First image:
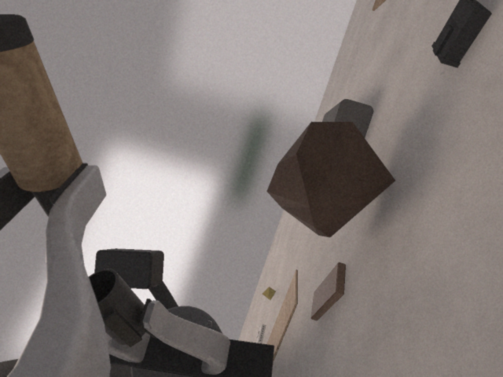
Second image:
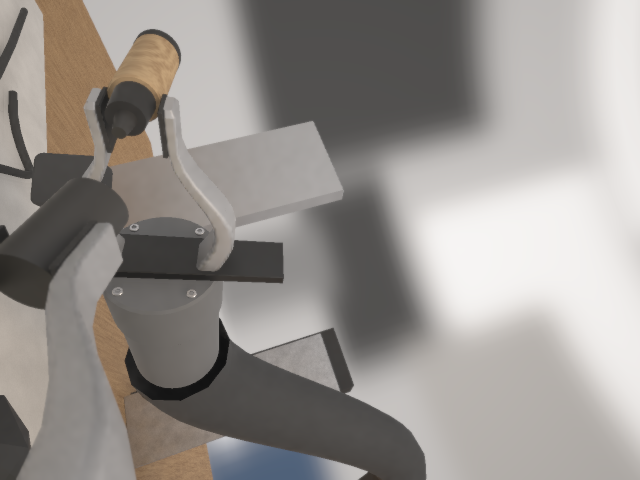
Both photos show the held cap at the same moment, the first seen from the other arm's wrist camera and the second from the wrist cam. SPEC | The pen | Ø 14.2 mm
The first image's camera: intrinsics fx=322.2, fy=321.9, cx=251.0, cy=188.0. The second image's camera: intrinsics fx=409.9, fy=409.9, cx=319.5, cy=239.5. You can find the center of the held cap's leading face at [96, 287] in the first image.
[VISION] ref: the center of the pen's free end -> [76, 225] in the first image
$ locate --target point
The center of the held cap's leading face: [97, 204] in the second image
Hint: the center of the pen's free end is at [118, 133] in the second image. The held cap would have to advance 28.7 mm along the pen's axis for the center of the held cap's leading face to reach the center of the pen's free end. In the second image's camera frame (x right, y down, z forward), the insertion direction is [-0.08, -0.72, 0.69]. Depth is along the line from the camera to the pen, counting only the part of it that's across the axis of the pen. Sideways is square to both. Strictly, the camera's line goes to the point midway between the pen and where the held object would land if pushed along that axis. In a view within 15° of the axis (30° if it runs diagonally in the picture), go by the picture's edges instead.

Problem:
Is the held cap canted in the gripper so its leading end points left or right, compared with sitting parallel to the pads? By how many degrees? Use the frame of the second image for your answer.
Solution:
right, 12°
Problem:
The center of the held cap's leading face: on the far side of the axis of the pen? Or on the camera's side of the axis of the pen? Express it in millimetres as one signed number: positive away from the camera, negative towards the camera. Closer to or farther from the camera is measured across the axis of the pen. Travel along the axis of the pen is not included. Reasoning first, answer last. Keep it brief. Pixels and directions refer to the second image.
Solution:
The second image: leading end at [97, 204], pen at [118, 133]
The first image: leading end at [96, 287], pen at [76, 225]
Let g be the gap along the axis, d the offset away from the second image's camera, and s the offset to the right in the second image
s ≈ 2.7 mm
In the second image it looks 20.2 mm out along the axis: 0.6 g + 0.8 d - 0.01 s = 20.2
In the first image it looks 25.1 mm out along the axis: 0.81 g + 0.59 d - 0.09 s = 25.1
Solving: g = 28.4 mm, d = 4.0 mm
=> 4.0
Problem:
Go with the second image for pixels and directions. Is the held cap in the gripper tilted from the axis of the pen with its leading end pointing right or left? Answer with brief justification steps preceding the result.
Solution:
Leading end at [97, 204]
20 mm back along its center line: [51, 254]
If it were straight, that would be at [72, 259]
The difference has a component of 20.9 px left
At about 4.82 px/mm, that's 20.9 / 4.82 = 4.3 mm
Its rear end leans asin(4.3 / 20) = 12° that way, so its leading end points right
=> right
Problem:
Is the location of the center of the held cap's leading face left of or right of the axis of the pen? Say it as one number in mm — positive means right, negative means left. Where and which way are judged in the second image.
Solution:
2.7
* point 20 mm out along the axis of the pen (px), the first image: [95, 263]
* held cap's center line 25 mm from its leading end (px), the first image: [127, 319]
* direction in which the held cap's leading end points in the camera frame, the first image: [-0.24, -0.74, -0.62]
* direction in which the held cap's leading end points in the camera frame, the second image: [0.13, -0.65, 0.74]
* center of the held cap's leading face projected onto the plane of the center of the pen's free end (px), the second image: [123, 145]
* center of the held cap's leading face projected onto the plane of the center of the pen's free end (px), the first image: [69, 234]
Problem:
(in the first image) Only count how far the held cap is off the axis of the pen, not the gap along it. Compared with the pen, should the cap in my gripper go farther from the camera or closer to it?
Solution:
It should go farther from the camera.
